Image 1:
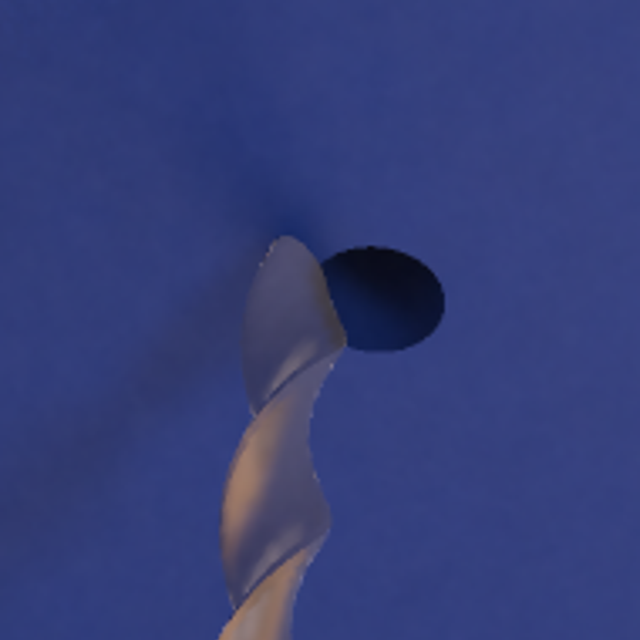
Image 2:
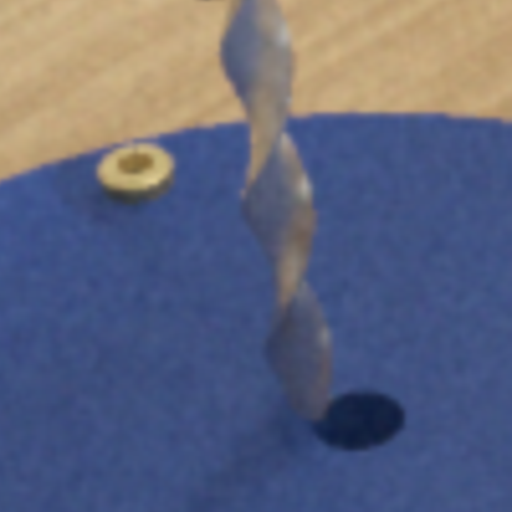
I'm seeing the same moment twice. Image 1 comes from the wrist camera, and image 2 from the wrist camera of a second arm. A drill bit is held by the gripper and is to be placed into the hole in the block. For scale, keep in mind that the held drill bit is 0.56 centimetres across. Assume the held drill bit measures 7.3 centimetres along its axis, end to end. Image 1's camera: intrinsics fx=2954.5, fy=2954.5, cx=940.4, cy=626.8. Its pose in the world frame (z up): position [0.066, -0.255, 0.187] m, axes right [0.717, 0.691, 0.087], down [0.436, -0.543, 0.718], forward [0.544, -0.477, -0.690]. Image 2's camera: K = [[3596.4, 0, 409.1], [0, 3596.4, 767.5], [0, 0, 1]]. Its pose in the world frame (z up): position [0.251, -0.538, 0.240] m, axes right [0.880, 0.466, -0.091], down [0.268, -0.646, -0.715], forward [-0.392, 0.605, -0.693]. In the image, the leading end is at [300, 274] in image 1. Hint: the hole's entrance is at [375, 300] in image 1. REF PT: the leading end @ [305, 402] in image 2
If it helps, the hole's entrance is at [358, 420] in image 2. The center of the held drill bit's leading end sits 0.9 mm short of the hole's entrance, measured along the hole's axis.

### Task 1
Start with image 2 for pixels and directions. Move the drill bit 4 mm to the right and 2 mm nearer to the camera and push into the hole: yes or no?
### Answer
Yes. It's already straight, so go ahead.

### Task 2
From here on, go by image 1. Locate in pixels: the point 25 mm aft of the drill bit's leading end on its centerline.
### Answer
[267, 599]

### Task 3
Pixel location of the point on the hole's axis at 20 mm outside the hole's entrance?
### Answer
[358, 552]

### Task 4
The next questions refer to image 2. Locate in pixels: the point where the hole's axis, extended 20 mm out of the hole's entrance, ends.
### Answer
[332, 218]

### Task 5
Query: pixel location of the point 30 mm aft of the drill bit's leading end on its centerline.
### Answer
[261, 91]

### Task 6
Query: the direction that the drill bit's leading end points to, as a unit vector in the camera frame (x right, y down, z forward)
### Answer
[0.09, 0.71, 0.69]

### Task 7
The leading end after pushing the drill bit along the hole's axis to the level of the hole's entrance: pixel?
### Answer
[306, 411]

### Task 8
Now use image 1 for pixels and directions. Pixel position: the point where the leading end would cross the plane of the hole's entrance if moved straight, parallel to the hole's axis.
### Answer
[301, 264]
